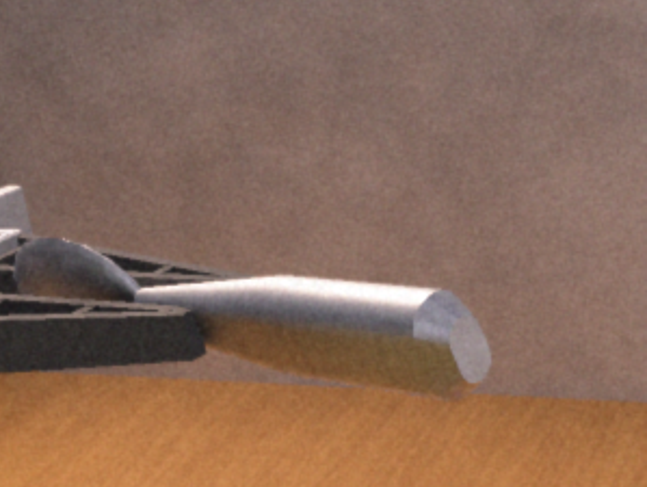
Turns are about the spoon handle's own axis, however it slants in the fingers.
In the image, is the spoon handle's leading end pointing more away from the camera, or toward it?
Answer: toward
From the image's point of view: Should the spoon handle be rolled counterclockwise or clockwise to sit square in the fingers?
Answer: clockwise
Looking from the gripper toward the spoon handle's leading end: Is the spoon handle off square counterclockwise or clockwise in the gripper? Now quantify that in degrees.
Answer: clockwise, 15°
